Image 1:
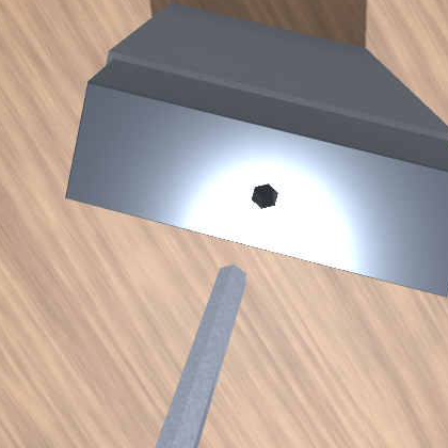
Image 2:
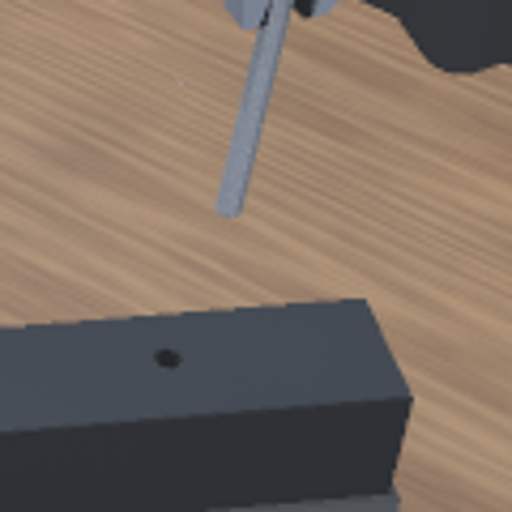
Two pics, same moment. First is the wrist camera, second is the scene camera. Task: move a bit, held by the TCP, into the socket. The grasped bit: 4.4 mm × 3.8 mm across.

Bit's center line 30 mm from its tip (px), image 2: (268, 47)
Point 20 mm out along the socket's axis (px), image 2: (184, 270)
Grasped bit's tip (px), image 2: (227, 212)
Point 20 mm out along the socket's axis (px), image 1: (267, 245)
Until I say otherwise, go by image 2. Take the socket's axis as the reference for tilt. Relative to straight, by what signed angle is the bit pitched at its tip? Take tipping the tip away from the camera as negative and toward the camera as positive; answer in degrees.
+15°
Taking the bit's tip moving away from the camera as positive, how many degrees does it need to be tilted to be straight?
15°
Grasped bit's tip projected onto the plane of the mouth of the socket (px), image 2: (200, 357)
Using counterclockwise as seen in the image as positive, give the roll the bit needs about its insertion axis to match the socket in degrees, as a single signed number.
-11
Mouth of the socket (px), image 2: (168, 358)
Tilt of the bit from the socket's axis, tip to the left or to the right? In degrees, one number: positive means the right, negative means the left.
-3
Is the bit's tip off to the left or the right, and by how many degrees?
The left, 3°
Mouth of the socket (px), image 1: (264, 196)
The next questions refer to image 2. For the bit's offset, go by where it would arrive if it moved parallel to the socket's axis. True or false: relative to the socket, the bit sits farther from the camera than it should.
True
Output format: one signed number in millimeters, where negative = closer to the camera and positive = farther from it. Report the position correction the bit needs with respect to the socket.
-1.8
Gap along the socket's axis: 3.24 cm
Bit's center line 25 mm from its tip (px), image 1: (183, 427)
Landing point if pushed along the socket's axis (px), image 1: (238, 187)
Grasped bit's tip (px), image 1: (233, 275)
